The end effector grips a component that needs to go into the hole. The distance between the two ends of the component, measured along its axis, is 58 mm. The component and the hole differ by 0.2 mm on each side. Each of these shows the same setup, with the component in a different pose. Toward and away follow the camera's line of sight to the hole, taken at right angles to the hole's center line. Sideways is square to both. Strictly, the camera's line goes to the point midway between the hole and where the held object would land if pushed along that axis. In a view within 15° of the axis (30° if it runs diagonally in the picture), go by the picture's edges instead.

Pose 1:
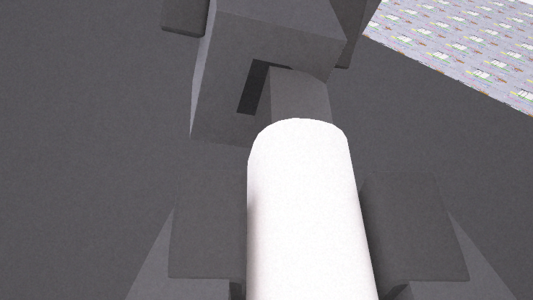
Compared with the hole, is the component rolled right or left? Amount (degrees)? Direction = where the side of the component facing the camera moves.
4° left
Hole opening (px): (272, 92)

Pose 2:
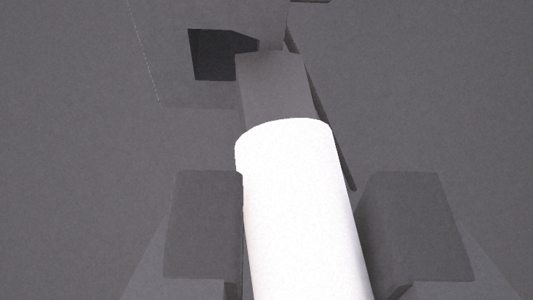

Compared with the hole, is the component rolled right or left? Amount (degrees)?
2° left
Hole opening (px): (224, 57)

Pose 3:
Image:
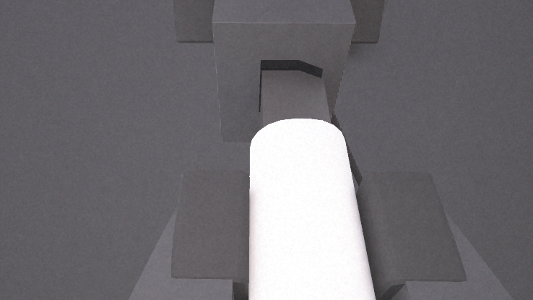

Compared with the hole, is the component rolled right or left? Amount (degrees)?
0°
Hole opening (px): (289, 88)

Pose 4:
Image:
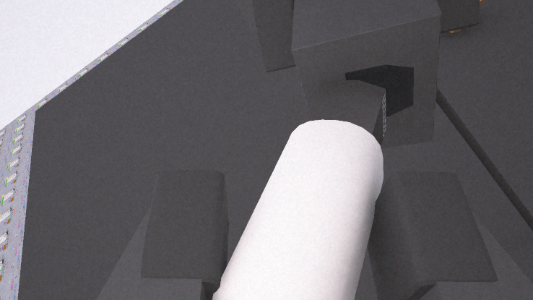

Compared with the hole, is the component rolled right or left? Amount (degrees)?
2° right
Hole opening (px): (380, 93)

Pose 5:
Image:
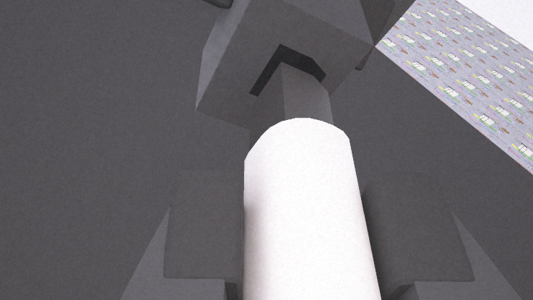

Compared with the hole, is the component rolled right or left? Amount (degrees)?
0°
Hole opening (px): (289, 80)

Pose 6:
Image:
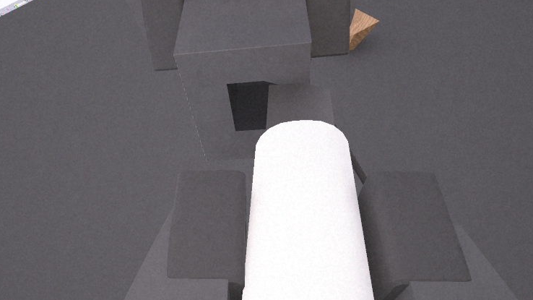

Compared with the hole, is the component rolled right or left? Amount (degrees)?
1° left
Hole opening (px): (260, 107)

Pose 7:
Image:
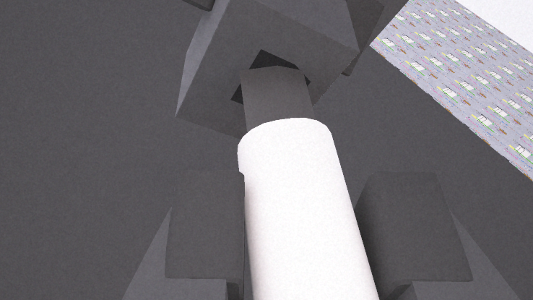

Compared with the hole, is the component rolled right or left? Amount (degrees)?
31° left
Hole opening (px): (272, 87)

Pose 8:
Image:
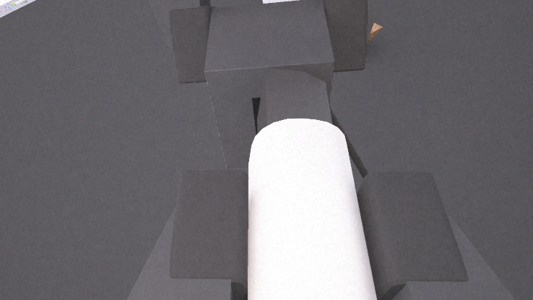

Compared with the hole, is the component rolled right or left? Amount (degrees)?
11° right
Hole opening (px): (281, 119)
